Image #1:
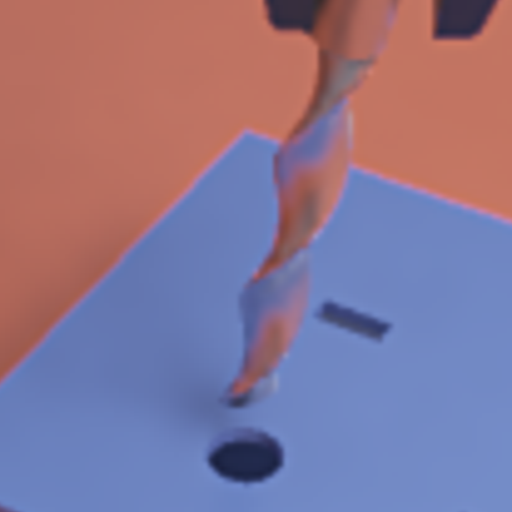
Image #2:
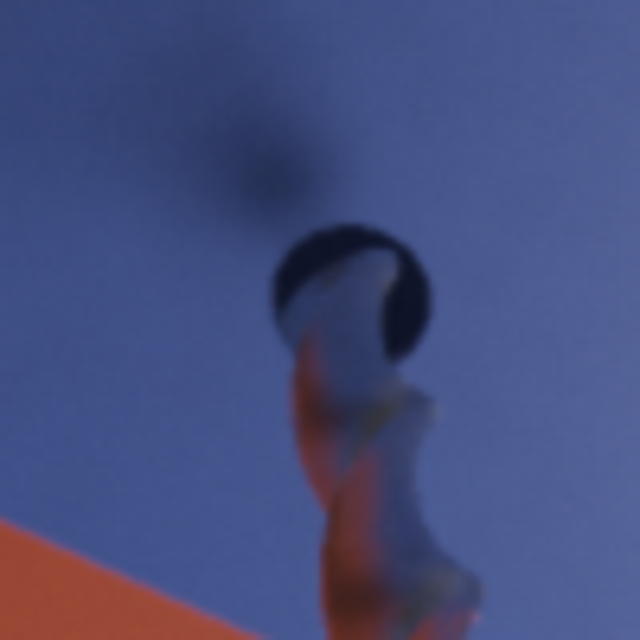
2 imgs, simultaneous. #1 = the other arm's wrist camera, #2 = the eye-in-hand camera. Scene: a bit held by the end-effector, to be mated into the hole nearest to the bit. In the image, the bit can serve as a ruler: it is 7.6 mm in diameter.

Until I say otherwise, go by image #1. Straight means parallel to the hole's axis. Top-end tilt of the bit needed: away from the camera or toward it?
The top end needs tilting 5° away from the camera.
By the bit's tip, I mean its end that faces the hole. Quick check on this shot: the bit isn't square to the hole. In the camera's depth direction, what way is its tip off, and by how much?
Away from the camera, 5°
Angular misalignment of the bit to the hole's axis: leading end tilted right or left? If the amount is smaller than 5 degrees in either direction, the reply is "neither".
left
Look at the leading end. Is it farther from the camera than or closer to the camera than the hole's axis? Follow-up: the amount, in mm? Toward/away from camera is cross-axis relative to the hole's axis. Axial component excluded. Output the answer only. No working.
farther, 3.0 mm
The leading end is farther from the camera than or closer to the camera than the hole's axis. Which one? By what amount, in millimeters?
farther, 3.0 mm
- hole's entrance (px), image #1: (245, 455)
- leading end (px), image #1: (247, 393)
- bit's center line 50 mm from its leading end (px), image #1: (349, 25)
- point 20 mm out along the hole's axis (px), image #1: (255, 324)
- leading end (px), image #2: (340, 293)
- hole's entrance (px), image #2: (351, 301)
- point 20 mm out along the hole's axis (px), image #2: (331, 429)
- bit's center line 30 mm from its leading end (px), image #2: (393, 550)
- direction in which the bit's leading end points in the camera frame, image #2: [-0.17, -0.33, 0.93]
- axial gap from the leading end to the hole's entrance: 7.1 mm
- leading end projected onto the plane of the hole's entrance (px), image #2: (346, 252)
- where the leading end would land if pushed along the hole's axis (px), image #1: (244, 437)
